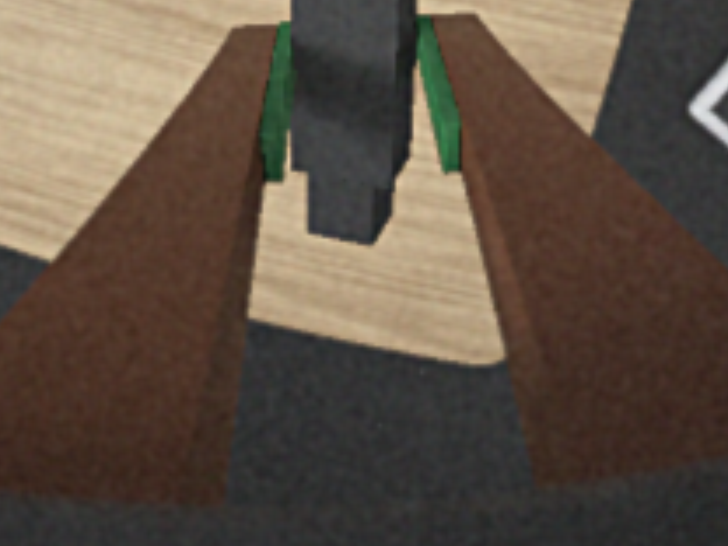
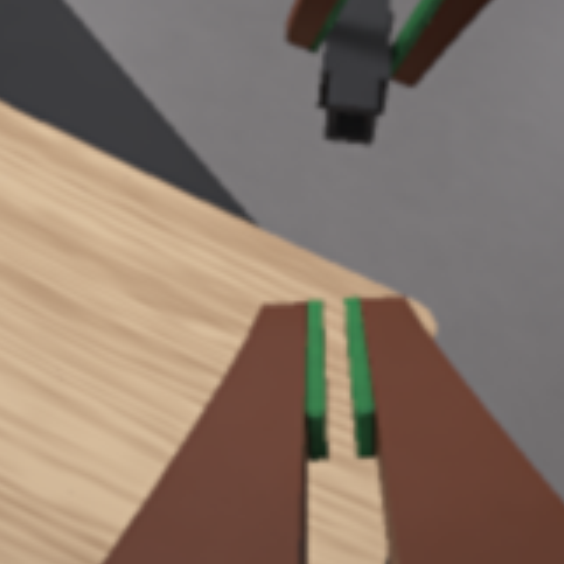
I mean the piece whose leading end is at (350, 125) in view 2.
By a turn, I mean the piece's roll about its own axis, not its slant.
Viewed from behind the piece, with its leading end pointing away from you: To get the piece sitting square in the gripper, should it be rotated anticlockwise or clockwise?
Anticlockwise
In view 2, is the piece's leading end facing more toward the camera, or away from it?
Toward
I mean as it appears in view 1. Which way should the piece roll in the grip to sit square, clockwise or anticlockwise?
Anticlockwise
